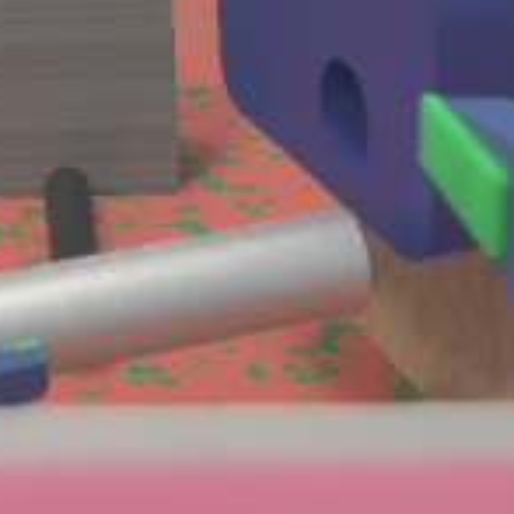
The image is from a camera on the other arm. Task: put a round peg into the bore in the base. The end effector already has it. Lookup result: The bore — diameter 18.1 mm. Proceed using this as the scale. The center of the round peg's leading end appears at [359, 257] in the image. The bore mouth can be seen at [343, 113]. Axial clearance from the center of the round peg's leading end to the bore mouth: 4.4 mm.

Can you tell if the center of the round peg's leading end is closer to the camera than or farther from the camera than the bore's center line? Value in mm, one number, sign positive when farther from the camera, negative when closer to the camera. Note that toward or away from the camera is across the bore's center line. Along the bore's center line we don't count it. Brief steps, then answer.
Leading end at [359, 257], bore at [343, 113]
Gap along the axis ≈ 4.4 mm
Pushed straight in, it lands at [385, 252]
Its miss has a component of 13.3 px closer to the camera
Scale that way ≈ 2.53 px/mm
Offset = 13.3 / 2.53 = 5.3 mm
Answer: -5.3
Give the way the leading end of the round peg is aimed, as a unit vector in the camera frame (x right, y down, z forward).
[0.95, -0.15, 0.27]
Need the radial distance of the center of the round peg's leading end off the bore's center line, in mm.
23.1 mm
